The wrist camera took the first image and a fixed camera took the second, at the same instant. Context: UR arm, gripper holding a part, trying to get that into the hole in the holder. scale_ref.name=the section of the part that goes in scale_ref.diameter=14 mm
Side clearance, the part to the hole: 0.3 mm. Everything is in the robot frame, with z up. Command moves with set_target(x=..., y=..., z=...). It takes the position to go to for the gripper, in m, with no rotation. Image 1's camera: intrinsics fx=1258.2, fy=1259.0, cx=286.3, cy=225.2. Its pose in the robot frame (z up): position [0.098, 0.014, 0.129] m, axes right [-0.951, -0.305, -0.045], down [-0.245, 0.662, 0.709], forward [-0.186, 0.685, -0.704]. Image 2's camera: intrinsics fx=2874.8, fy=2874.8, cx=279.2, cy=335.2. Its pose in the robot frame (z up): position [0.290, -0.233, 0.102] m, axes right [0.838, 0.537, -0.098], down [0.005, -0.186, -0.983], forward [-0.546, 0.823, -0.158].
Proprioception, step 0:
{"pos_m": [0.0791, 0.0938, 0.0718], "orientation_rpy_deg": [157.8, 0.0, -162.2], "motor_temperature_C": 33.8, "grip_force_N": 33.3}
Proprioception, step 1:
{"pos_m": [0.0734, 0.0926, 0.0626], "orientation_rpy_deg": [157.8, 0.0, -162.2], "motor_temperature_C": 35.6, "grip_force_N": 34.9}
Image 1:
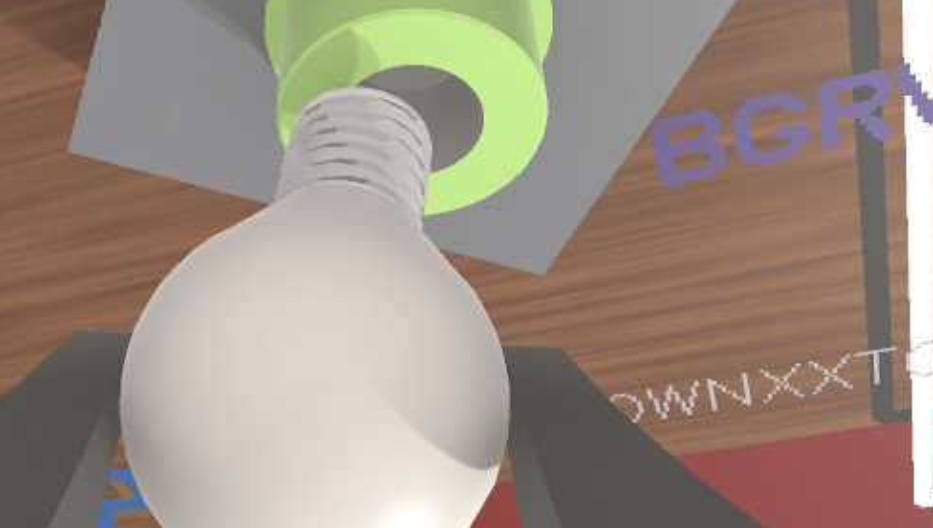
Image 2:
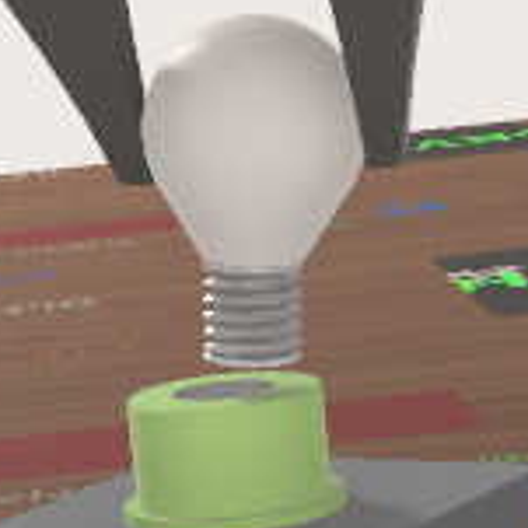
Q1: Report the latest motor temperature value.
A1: 35.6 C
